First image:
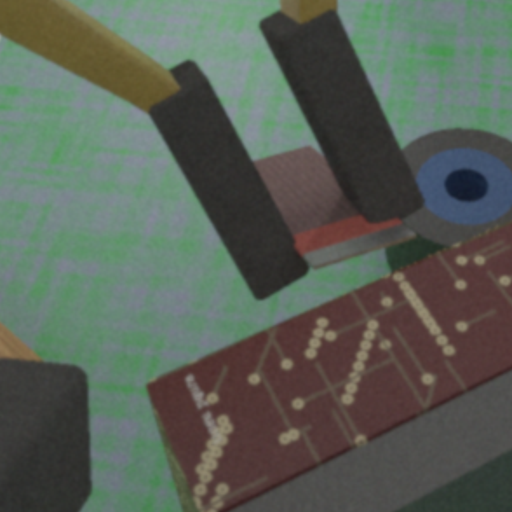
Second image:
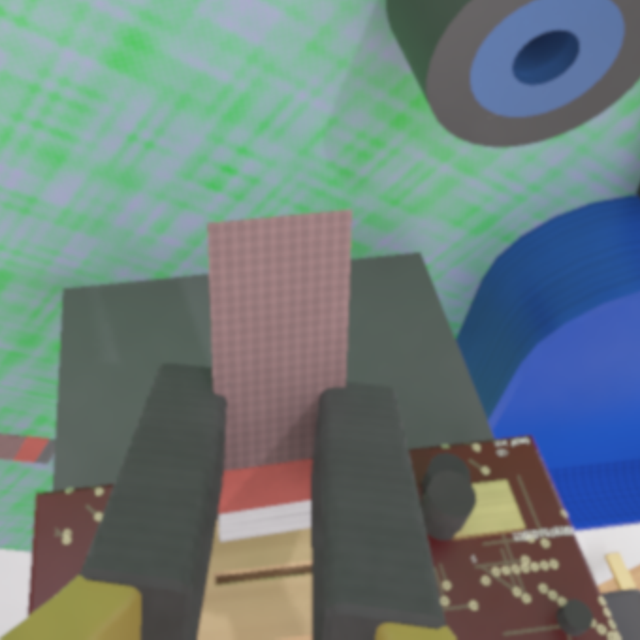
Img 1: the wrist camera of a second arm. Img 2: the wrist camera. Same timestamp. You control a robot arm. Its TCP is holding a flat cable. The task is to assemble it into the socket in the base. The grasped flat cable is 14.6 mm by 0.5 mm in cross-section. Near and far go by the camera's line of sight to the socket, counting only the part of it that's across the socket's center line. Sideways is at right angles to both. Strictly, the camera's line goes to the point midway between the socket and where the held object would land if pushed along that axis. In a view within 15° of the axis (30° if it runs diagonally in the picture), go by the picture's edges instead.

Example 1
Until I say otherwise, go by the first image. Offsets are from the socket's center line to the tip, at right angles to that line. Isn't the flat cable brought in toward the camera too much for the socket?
No
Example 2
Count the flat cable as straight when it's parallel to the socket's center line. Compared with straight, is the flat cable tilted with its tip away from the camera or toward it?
It's tilted with its tip toward the camera.
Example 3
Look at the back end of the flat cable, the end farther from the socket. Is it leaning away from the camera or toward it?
Away
